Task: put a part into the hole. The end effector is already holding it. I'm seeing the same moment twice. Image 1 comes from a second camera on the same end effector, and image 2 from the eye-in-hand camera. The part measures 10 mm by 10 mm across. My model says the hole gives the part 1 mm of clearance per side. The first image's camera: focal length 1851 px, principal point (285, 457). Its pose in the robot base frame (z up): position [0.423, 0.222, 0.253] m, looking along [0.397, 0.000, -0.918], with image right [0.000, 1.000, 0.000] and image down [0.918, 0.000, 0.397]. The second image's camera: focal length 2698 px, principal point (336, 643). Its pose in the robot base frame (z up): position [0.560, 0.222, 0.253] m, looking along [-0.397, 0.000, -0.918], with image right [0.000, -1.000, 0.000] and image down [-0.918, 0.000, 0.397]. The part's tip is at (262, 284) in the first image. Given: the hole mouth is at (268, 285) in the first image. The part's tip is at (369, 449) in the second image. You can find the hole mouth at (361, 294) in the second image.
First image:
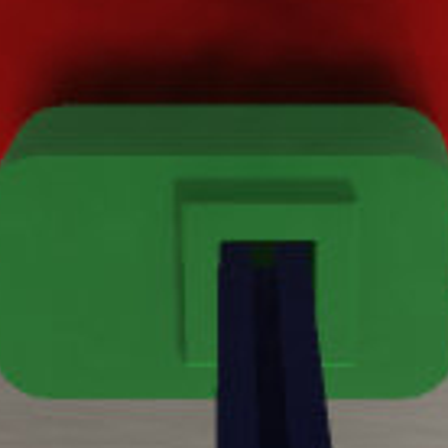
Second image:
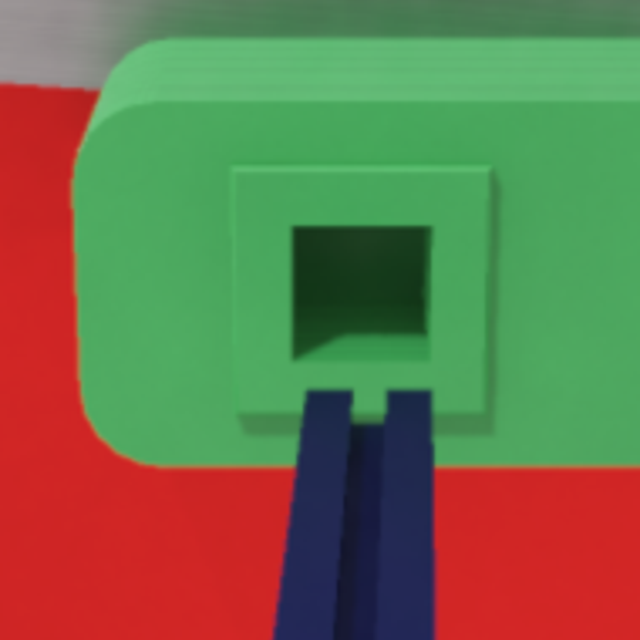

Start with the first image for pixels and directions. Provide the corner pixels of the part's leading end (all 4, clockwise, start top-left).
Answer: (218, 243), (306, 242), (306, 325), (219, 326)
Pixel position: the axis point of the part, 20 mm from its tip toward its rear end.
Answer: (266, 348)
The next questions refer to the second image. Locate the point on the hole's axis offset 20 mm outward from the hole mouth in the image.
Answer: (363, 365)
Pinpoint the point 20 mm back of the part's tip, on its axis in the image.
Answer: (364, 534)
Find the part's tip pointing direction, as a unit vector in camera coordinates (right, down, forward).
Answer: [0.03, -0.37, 0.93]
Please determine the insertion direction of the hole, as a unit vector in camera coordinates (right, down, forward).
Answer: [0.00, -0.40, 0.92]
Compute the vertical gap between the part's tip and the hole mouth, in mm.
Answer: 20.6 mm
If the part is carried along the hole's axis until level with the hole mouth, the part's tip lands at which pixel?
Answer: (366, 370)
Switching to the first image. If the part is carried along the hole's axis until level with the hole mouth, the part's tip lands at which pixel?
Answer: (264, 233)
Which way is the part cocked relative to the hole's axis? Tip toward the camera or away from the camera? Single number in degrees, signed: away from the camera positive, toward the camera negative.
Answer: -1
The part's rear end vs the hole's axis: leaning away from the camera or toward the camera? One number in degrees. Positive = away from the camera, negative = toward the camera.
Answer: +1
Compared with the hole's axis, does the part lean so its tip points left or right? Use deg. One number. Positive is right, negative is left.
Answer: -2
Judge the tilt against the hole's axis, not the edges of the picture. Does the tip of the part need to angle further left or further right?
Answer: Further right
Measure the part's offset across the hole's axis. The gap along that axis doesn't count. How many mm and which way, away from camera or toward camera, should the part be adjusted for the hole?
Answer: 6.8 mm away from the camera.
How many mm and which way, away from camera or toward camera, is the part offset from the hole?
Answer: 6.8 mm toward the camera.
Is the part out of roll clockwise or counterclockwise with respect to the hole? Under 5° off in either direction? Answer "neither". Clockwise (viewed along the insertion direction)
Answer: neither
